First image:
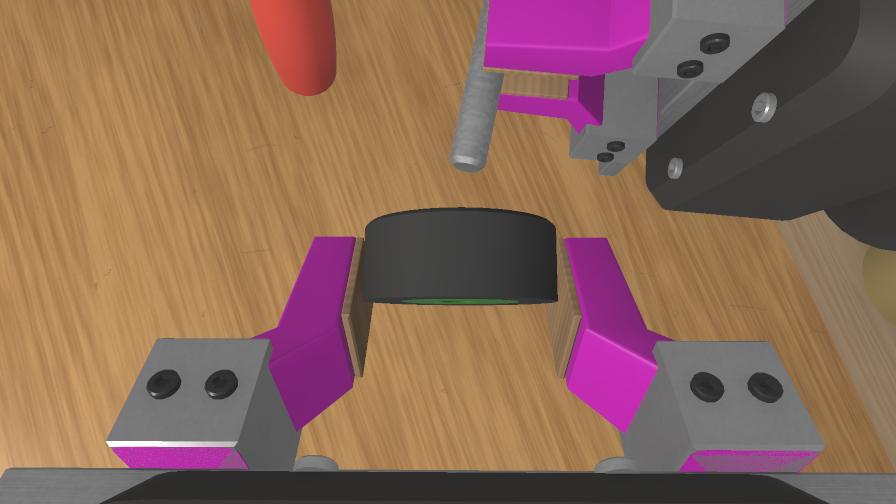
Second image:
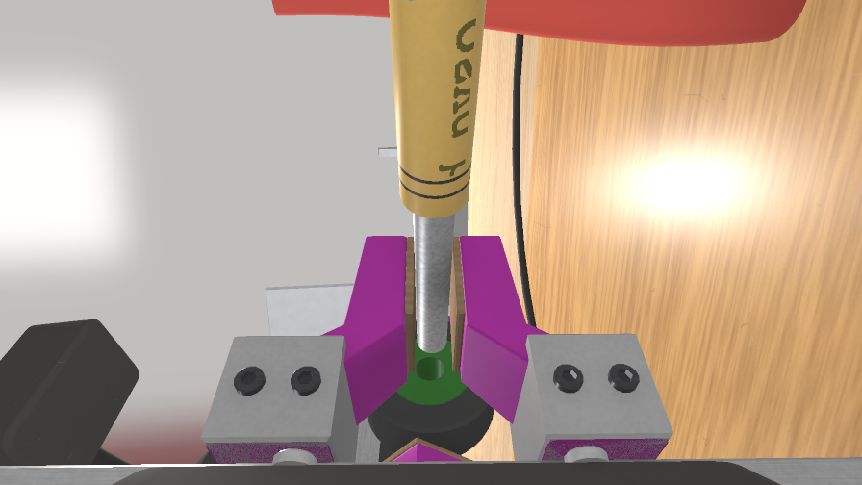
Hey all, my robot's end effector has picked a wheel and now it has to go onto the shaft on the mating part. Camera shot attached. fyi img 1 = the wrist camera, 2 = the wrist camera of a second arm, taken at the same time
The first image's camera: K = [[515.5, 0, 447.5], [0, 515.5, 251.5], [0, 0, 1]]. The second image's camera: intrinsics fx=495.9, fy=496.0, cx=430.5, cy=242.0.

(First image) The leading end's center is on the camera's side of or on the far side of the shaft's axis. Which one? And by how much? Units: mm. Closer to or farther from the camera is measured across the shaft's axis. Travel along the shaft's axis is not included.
0.5 mm to the camera's side
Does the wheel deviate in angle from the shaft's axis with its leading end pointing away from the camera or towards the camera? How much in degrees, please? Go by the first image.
0 deg
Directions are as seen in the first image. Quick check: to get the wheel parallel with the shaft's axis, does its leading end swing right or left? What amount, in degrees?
12 deg right
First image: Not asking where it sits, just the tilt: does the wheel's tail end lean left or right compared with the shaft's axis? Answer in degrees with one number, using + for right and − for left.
+12
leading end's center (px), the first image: [460, 227]
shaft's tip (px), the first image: [466, 167]
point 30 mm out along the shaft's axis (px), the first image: [434, 313]
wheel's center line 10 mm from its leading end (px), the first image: [460, 277]
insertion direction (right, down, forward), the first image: [0.21, -0.97, 0.15]
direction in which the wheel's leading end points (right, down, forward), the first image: [0.00, -0.99, 0.14]
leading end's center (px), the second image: [429, 368]
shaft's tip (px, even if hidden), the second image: [431, 341]
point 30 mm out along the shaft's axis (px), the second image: [431, 390]
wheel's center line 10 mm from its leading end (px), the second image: [429, 390]
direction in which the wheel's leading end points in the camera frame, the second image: [0.00, -0.78, -0.62]
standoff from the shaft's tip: 12.5 mm
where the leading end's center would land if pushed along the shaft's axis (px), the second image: [430, 346]
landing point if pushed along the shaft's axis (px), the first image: [472, 168]
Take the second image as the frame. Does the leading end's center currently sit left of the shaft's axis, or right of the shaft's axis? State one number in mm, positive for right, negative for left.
-0.5
